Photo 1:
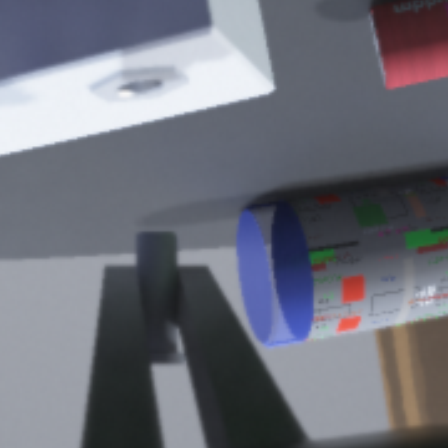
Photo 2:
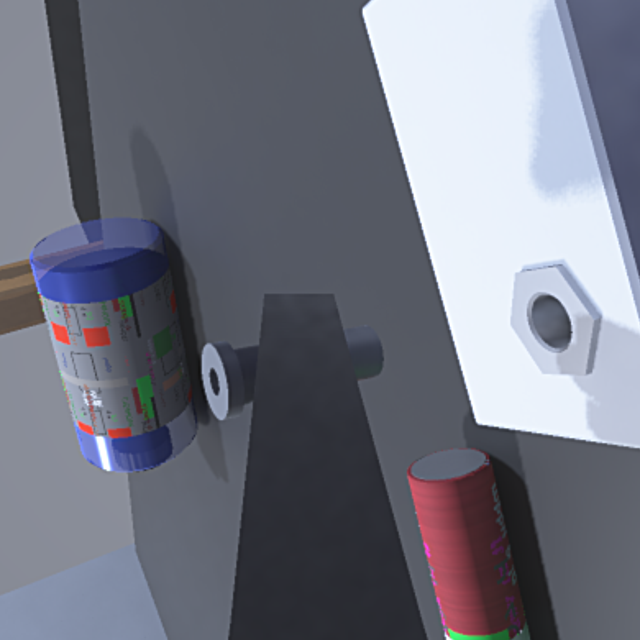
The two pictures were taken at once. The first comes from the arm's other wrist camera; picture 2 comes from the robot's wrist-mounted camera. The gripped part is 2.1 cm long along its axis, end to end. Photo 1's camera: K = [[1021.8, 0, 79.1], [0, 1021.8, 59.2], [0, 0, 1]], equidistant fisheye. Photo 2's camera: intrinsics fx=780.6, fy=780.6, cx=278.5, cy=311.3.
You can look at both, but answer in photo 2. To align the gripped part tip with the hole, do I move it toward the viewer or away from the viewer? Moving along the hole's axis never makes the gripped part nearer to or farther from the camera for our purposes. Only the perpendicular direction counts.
toward

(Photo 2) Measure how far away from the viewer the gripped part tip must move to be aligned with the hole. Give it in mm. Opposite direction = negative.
-6

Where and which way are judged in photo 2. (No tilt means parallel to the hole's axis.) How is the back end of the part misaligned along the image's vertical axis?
Tilted up

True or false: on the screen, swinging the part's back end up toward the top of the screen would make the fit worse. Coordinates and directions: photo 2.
True

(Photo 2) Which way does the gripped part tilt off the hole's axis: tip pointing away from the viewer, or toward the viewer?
away
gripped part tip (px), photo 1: (156, 234)
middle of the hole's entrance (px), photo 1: (140, 88)
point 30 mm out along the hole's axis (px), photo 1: (167, 272)
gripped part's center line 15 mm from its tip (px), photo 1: (156, 325)
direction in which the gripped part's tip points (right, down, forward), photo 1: [0.01, -0.95, 0.31]
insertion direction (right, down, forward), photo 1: [-0.13, -0.94, 0.31]
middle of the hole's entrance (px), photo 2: (548, 322)
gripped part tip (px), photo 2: (369, 351)
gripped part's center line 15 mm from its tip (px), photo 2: (263, 372)
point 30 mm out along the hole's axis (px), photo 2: (350, 394)
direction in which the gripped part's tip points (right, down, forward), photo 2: [0.91, -0.15, 0.38]
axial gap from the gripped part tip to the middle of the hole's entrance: 23 mm
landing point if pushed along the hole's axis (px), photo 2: (510, 303)
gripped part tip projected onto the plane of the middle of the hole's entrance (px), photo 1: (136, 101)
